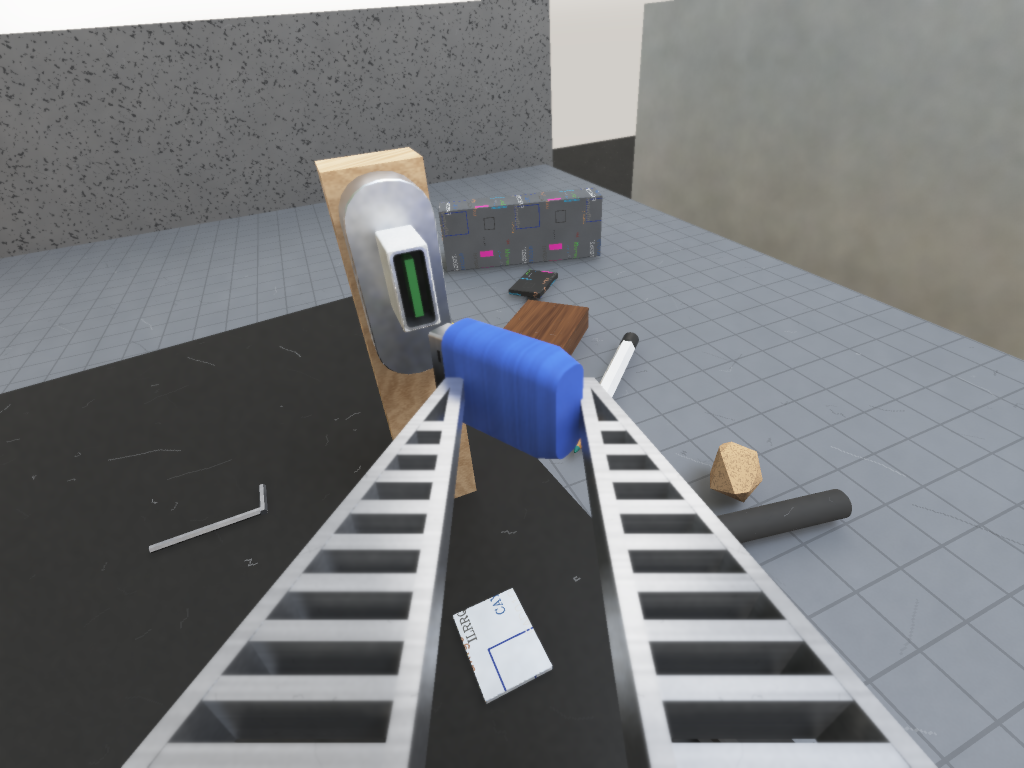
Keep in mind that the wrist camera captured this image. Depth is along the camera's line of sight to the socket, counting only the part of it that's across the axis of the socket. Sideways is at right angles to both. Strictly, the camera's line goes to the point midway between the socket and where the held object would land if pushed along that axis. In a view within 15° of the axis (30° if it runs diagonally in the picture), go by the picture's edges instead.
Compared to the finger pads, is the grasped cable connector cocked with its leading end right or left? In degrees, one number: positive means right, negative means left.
-50.4
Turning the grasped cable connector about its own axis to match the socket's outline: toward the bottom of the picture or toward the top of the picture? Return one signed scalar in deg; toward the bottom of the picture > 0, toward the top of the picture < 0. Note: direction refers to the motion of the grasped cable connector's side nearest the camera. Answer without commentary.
3.7
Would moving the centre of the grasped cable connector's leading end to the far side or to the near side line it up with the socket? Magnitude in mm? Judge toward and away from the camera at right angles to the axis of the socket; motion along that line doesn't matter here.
near side, 15.4 mm
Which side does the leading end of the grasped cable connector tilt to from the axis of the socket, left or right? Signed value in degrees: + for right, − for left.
-27.5
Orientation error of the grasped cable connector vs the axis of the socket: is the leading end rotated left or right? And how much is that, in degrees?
left, 27.5°
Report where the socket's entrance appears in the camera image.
x=415, y=290
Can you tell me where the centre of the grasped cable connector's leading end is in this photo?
x=443, y=362
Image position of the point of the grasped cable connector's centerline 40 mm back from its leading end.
x=565, y=411
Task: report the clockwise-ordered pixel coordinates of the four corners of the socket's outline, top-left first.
x=391, y=255, x=423, y=248, x=436, y=321, x=407, y=328
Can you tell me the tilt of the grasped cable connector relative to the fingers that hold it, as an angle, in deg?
50.9°
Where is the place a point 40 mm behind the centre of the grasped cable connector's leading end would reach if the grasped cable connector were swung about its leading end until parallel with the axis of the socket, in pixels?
x=495, y=454
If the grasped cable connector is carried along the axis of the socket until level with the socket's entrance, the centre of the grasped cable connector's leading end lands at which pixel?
x=429, y=337
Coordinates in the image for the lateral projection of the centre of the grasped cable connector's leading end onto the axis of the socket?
x=428, y=312
